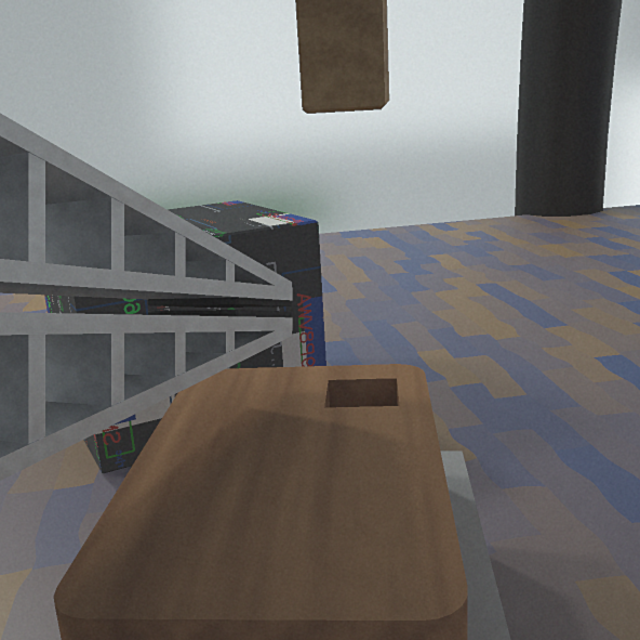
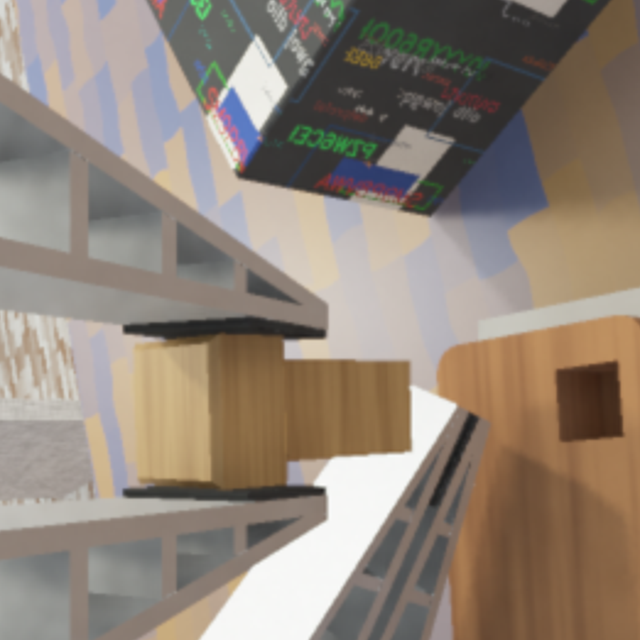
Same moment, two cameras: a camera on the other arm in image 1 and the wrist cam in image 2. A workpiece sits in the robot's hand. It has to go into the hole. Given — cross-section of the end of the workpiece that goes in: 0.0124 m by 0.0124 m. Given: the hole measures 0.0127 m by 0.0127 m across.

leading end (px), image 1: (347, 109)
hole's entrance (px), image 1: (362, 392)
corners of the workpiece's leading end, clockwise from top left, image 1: (307, 113), (317, 108), (385, 104), (381, 109)
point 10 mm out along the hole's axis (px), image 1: (359, 338)
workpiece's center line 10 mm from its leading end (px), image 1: (344, 40)
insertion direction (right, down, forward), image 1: [0.06, 0.95, 0.30]
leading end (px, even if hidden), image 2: (382, 407)
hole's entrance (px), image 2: (588, 402)
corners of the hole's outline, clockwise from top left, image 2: (555, 369), (618, 360), (623, 436), (559, 442)
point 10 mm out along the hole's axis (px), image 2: (552, 401)
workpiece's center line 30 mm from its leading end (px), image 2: (202, 412)
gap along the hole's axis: 48.2 mm
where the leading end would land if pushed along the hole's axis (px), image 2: (587, 412)
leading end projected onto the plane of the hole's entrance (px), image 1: (359, 396)

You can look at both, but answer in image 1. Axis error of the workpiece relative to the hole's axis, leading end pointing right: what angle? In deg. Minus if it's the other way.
0

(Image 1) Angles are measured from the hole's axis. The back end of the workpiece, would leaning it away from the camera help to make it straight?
Yes

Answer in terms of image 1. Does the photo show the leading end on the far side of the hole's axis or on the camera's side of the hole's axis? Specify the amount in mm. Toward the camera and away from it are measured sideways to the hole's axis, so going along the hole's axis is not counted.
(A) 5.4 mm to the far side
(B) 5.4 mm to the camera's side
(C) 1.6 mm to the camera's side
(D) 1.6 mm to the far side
C

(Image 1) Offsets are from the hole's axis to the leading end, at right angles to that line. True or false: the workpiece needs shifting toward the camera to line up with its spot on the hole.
False

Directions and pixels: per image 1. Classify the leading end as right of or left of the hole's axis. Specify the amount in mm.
left, 0.4 mm

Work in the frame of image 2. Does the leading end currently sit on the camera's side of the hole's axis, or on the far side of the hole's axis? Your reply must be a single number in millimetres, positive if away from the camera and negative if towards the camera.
+0.2

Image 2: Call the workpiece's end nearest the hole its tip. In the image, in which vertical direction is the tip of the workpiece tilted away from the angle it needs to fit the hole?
Up

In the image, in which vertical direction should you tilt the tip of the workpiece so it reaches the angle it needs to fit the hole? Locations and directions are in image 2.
Down
